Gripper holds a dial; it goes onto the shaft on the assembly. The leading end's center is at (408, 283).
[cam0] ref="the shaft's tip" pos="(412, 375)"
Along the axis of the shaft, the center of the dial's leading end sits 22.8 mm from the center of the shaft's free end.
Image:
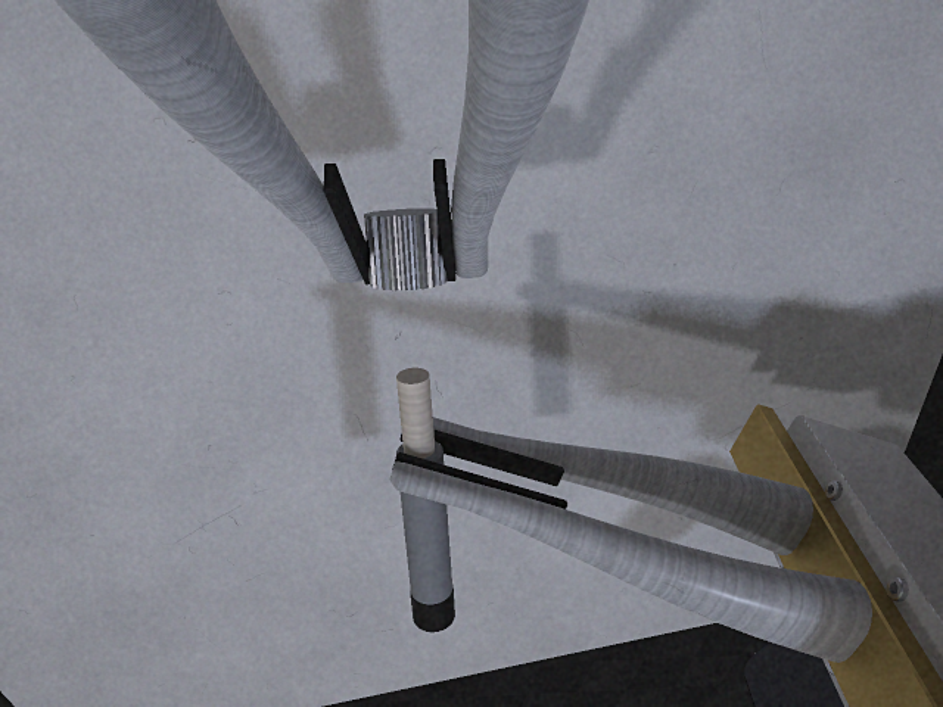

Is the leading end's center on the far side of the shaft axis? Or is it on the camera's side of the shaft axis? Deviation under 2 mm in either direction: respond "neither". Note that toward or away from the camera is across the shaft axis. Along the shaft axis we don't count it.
Camera's side

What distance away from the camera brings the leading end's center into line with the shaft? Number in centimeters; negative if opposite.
0.3

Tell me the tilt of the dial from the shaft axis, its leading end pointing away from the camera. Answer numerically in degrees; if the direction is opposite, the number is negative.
-11

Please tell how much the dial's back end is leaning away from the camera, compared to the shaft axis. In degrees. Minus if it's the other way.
11
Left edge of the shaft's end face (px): (396, 377)
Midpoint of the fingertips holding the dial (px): (410, 272)
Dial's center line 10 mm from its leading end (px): (405, 232)
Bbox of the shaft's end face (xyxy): [396, 367, 429, 384]
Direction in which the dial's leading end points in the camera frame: [0.04, 0.96, 0.28]
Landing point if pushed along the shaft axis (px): (417, 381)
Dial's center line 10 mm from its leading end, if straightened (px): (404, 234)
